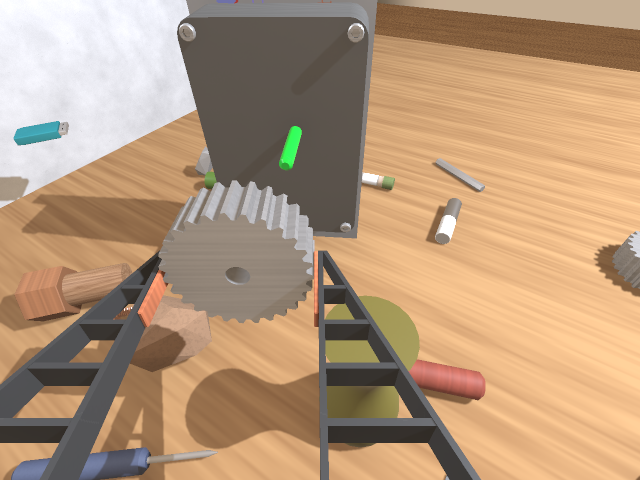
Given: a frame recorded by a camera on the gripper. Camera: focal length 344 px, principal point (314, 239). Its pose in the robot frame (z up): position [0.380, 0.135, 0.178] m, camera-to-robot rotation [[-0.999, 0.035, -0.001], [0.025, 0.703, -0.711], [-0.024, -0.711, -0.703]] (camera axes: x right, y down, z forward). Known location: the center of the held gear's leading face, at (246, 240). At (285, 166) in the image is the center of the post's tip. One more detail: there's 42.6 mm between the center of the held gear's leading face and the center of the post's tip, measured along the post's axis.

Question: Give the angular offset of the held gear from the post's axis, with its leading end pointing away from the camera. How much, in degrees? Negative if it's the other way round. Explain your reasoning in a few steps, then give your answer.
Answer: Leading end at (246, 240)
10 mm back along its center line: (241, 259)
If it were straight, that would be at (238, 261)
The difference has a component of 2.4 px toward the camera
At about 1.9 px/mm, that's 2.4 / 1.9 = 1.3 mm
Its back end leans asin(1.3 / 10) = 7° that way, so its leading end points away from the camera
=> 7

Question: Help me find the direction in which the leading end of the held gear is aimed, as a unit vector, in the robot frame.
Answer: [-0.02, -1.00, -0.09]

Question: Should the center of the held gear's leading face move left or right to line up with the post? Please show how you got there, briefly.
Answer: Leading end at (246, 240), post at (285, 166)
Gap along the axis ≈ 42.6 mm
Pushed straight on, it lands at (270, 171)
Its miss has a component of 12.6 px left
Scale that way ≈ 2.33 px/mm
Offset = 12.6 / 2.33 = 5.4 mm
=> Right

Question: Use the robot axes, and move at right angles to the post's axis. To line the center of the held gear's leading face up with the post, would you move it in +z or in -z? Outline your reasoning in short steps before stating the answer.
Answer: Move right ≈ 5.4 mm, along [-0.93, 0.12, -0.35]
Move away from the camera ≈ -5.5 mm, along [0.35, -0.05, -0.94]
z: 5.4 × -0.35 + -5.5 × -0.94 = 3.3 mm
=> +z

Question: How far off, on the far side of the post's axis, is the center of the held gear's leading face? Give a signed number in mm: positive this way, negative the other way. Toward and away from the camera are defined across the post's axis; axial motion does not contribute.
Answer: 5.5

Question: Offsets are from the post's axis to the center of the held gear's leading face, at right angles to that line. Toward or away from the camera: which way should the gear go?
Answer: Toward the camera

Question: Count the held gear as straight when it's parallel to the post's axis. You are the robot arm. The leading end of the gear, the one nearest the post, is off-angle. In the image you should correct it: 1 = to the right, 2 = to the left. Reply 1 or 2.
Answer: 1

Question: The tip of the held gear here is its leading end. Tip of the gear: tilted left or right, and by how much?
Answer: Left by 4°

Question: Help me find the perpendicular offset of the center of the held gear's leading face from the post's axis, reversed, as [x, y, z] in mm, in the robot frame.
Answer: [-7.0, 0.9, 3.3]
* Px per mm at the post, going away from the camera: 1.9
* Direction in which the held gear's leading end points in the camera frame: [0.00, -0.63, 0.77]
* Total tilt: 8 deg
